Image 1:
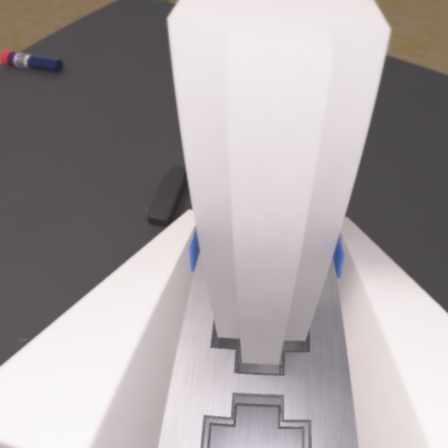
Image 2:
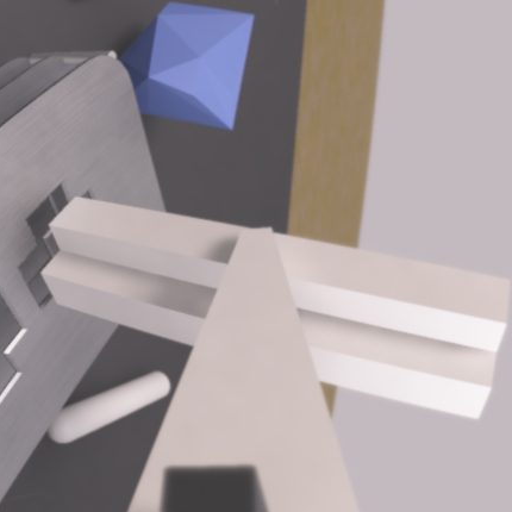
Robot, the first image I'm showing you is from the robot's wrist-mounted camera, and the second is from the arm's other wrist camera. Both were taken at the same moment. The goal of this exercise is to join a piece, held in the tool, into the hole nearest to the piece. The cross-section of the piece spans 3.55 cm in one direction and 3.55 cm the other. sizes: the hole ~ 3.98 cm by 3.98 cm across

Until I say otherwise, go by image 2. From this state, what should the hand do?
It's lined up and straight, so slide it straight in.
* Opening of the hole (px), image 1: (261, 329)
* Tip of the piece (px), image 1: (262, 324)
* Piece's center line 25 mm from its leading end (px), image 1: (263, 298)
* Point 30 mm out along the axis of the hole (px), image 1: (262, 299)
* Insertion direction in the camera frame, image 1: [-0.04, 0.75, 0.66]
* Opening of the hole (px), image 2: (65, 247)
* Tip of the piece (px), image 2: (79, 251)
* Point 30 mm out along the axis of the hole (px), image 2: (136, 264)
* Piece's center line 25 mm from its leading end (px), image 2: (140, 266)
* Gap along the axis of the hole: 6 mm
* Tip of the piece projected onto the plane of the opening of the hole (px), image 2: (65, 248)
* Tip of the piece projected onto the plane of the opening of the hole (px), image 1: (261, 329)
